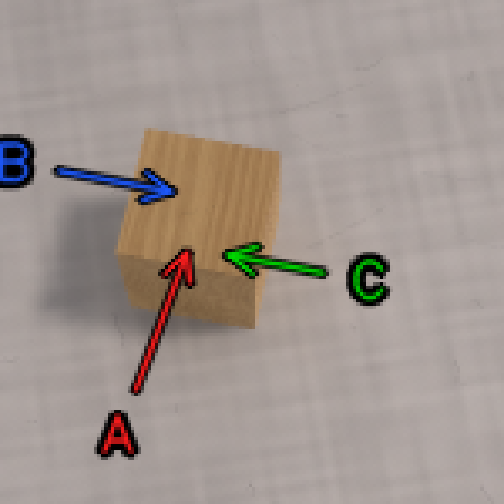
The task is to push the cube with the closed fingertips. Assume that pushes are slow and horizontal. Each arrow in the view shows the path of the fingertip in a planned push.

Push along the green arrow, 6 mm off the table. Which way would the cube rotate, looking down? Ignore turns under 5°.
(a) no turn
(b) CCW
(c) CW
a
